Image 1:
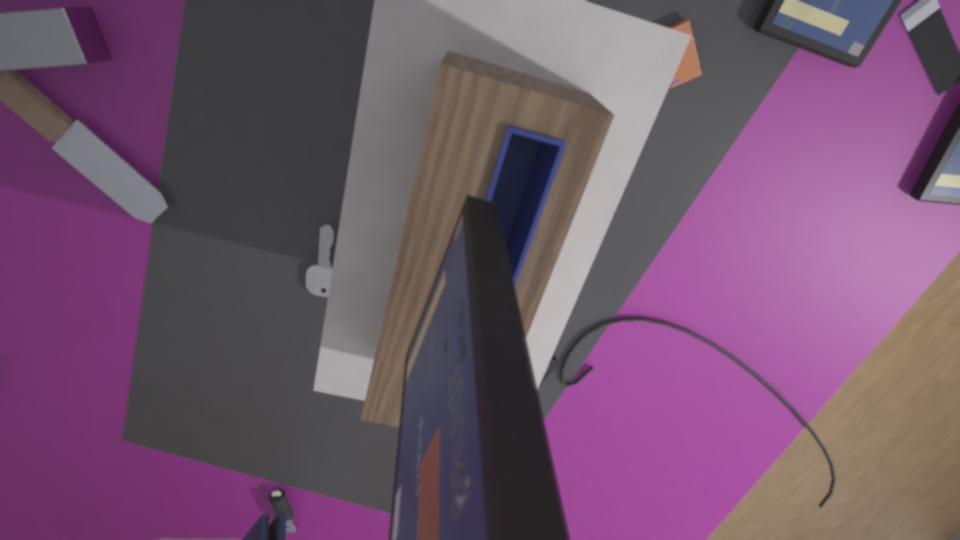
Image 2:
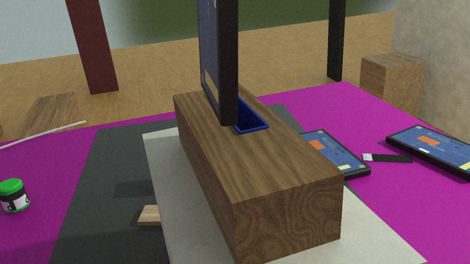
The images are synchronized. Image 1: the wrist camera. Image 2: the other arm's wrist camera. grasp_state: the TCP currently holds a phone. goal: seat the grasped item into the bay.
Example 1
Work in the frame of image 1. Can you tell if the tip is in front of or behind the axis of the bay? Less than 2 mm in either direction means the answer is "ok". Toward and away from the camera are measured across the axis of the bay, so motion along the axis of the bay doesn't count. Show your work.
Image 1: tip at [447, 283], bay at [502, 241]
Image 2: tip at [217, 104], bay at [234, 107]
Let g be the gap along the axis, d the offset away from image 1's camera, and s the offset to the right in image 1
s ≈ -16.6 mm
In image 1 it looks 10.7 mm out along the axis: 0.43 g + 0.89 d + 0.11 s = 10.7
In image 2 it looks 2.3 mm out along the axis: 0.92 g - 0.33 d + 0.2 s = 2.3
Solving: g = 9.5 mm, d = 9.5 mm
Answer: Behind
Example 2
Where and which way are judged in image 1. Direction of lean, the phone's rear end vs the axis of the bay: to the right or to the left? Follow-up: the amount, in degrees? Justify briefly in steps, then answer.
Tip at [447, 283]
50 mm back along its center line: [448, 412]
If it were straight, that would be at [434, 403]
The difference has a component of 13.8 px to the right
At about 4.74 px/mm, that's 13.8 / 4.74 = 2.9 mm
Its rear end leans asin(2.9 / 50) = 3° that way, so its tip points to the left
Answer: Right, 3°
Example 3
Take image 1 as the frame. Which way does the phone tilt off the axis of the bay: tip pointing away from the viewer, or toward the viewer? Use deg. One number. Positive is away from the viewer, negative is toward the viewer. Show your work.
If it were straight, the phone would be seen about 30° from end-on
It's seen about 33° from end-on
Its rear end leans 33 - 30 = 3° away from the viewer, so its tip points toward the viewer
Answer: -3
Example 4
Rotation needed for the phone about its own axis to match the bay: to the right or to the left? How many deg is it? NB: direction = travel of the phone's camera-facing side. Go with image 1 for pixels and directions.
Left, 5°
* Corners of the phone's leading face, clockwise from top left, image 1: [470, 198], [489, 204], [428, 354], [411, 350]
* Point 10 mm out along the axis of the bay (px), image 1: [504, 256]
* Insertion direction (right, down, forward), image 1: [0.00, -0.48, 0.88]
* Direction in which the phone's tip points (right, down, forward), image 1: [-0.06, -0.52, 0.85]
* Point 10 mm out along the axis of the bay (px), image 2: [232, 91]
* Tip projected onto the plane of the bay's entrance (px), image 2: [218, 119]
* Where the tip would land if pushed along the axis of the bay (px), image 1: [448, 268]
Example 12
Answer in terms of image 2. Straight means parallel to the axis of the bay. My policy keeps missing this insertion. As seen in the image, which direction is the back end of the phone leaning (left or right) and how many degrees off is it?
Right, 4 degrees
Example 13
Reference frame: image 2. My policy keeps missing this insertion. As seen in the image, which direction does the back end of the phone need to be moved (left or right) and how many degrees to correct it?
Left, 4 degrees
